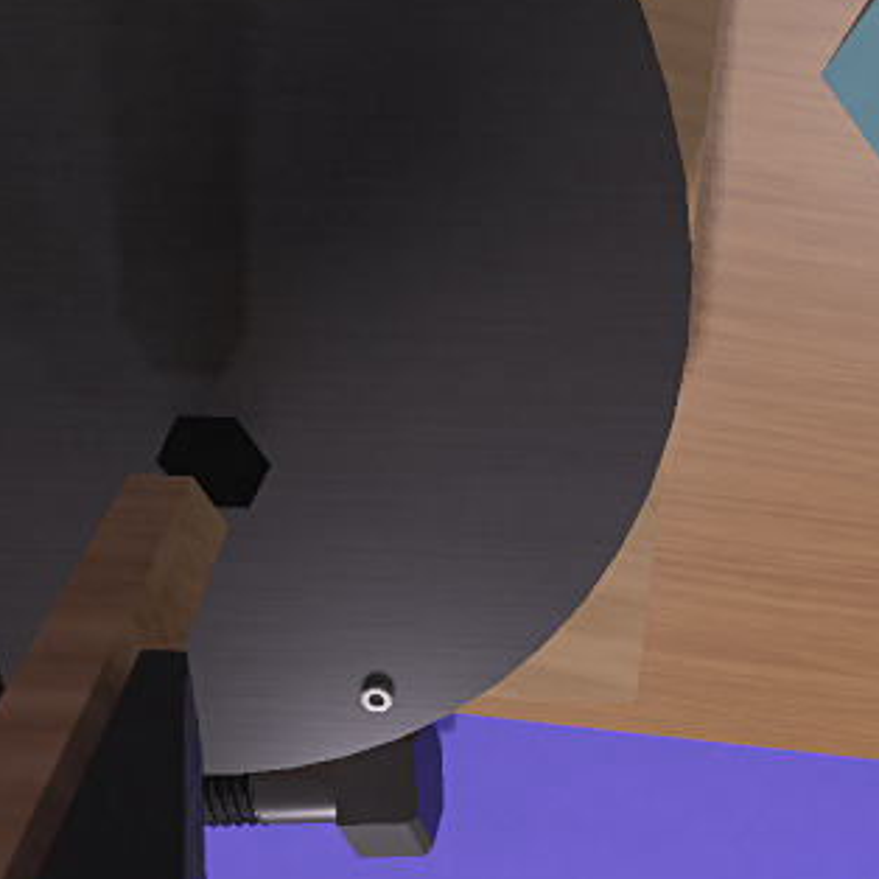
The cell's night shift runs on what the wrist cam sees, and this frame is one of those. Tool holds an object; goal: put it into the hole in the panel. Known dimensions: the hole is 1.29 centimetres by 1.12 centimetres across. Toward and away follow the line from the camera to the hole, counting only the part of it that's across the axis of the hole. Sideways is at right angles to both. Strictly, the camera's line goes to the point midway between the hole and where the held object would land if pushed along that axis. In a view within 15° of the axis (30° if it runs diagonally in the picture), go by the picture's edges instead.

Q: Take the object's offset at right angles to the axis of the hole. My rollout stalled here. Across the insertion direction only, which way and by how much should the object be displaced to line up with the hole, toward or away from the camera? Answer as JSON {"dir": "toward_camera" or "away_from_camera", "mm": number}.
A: {"dir": "toward_camera", "mm": 3}

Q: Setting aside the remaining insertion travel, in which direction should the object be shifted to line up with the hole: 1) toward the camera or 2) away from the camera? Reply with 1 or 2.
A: 1

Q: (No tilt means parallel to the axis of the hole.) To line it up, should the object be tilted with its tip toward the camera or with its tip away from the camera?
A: Tilt it 4.6° with its tip toward the camera.

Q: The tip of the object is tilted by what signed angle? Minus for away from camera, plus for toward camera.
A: -4.6°

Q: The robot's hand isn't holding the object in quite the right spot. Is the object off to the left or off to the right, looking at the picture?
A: It's off to the left.

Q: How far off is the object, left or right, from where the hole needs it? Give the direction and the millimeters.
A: 2 mm left

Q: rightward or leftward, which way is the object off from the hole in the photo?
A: leftward
